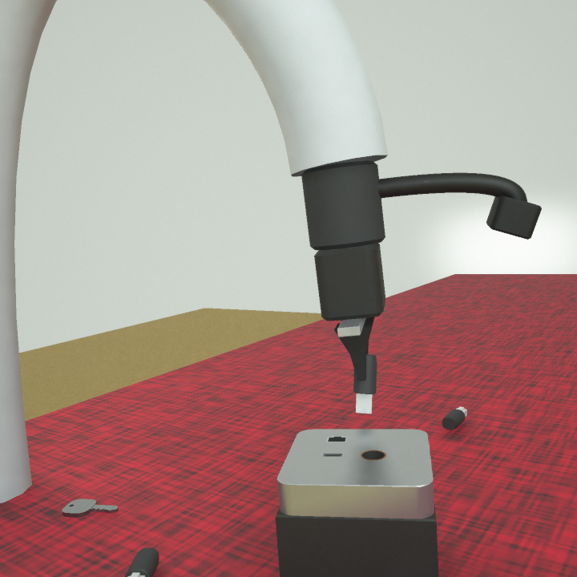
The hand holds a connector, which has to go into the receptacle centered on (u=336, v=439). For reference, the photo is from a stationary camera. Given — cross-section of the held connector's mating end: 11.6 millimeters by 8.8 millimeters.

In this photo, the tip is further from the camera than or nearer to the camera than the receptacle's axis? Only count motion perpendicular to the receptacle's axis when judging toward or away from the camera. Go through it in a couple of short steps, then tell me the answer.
Tip at (363, 412), receptacle at (336, 439)
Gap along the axis ≈ 7.3 mm
Pushed straight in, it lands at (364, 422)
Its miss has a component of 16.4 px further from the camera
Scale that way ≈ 0.5 px/mm
Offset = 16.4 / 0.5 = 32.8 mm
So: Further
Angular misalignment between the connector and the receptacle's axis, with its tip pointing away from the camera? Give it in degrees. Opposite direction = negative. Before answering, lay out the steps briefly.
If it were straight, the connector would be seen about 71° from end-on
It's seen about 79° from end-on
Its back end leans 79 - 71 = 8° further from the camera, so its tip points nearer to the camera
So: -8
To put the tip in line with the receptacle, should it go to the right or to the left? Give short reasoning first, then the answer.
Tip at (363, 412), receptacle at (336, 439)
Gap along the axis ≈ 7.3 mm
Pushed straight in, it lands at (364, 422)
Its miss has a component of 28.4 px to the right
Scale that way ≈ 1.39 px/mm
Offset = 28.4 / 1.39 = 20.4 mm
So: Left
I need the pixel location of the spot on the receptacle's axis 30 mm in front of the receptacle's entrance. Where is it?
(334, 398)
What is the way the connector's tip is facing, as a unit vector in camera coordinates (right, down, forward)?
[-0.04, 1.00, -0.01]
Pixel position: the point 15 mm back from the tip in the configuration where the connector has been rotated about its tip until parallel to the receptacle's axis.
(362, 393)
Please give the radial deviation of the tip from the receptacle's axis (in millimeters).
38.6
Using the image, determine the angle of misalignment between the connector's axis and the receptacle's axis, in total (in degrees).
10
